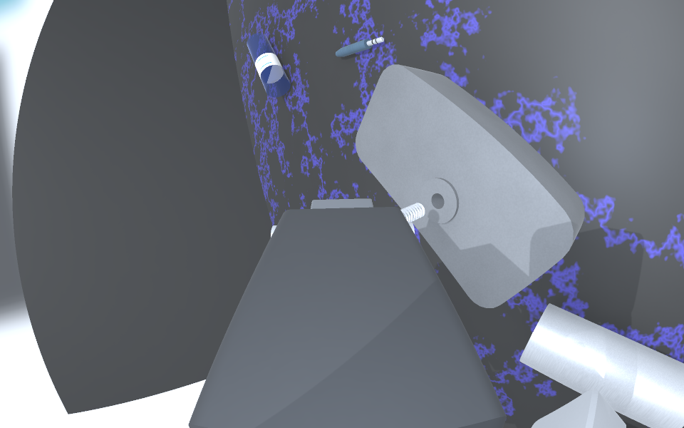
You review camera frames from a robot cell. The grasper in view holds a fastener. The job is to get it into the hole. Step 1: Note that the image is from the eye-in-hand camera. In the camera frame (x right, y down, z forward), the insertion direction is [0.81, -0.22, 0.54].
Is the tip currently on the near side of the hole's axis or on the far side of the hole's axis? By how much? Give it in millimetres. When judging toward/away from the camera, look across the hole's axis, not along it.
far side, 0.5 mm
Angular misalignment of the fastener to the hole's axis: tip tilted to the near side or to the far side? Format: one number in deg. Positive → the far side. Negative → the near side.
-4
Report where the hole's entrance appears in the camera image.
(437, 201)
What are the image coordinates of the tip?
(419, 209)
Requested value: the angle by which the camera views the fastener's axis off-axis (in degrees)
46°
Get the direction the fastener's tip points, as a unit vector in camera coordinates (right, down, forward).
[0.82, -0.30, 0.48]
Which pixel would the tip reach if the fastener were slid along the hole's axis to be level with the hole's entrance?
(437, 204)
